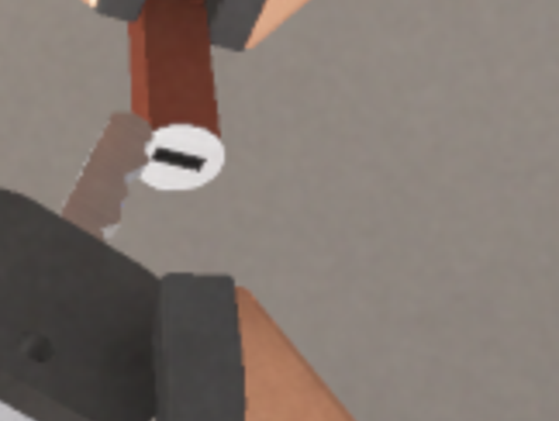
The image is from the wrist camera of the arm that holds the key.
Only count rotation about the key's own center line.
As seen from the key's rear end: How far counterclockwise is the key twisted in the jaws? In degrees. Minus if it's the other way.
-27

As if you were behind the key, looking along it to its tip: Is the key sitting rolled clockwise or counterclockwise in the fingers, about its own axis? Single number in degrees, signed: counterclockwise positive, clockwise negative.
-27

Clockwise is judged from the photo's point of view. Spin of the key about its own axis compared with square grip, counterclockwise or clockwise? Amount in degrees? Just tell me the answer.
Clockwise, 27°
